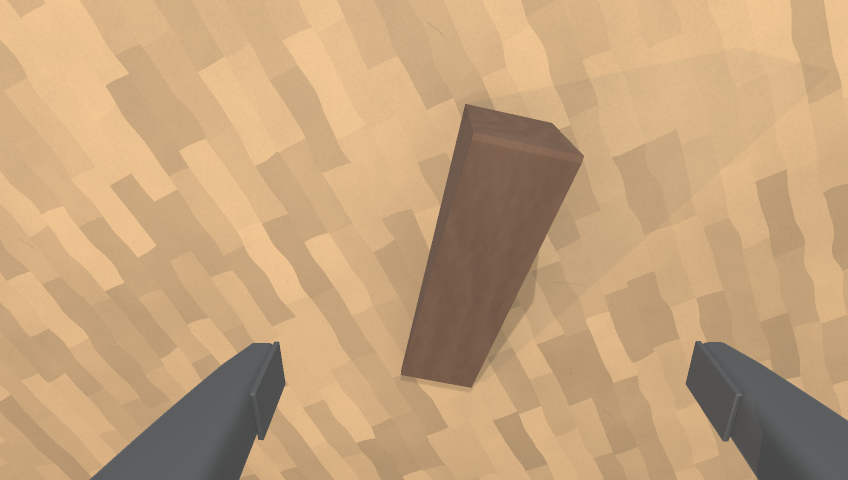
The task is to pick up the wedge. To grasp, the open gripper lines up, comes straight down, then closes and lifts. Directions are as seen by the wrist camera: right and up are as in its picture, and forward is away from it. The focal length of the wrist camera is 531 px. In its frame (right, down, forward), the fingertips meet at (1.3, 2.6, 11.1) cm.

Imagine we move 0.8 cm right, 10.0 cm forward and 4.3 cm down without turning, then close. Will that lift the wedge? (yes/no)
no

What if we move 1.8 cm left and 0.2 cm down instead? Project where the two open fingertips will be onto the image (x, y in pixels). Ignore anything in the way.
(199, 372) and (604, 372)

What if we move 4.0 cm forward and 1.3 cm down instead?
(320, 374) and (618, 374)

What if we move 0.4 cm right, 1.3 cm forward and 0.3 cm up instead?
(314, 335) and (679, 334)
